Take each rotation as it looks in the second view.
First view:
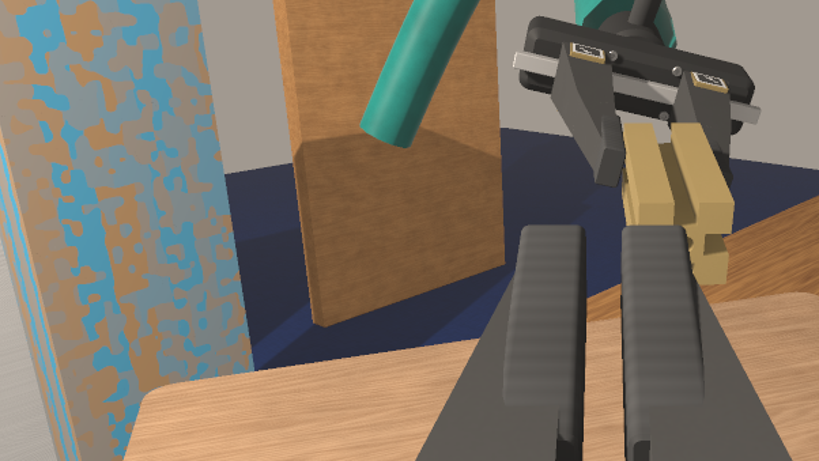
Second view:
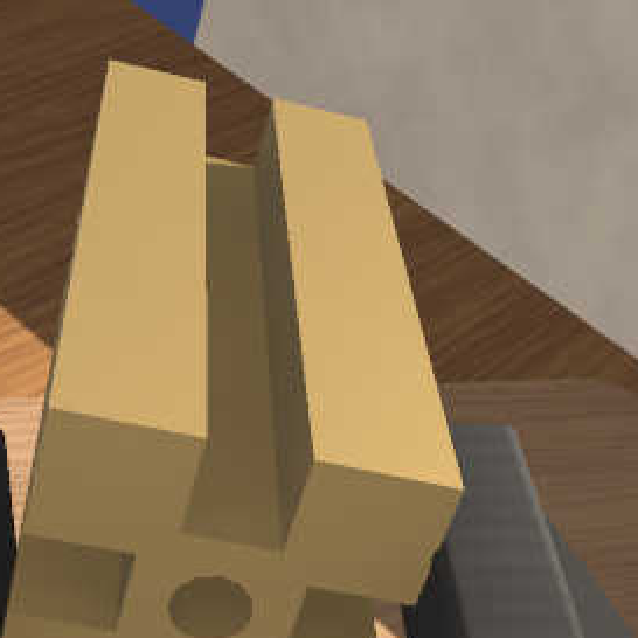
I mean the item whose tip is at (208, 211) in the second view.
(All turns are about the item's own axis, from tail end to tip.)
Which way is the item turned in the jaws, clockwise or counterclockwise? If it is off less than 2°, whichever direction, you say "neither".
clockwise
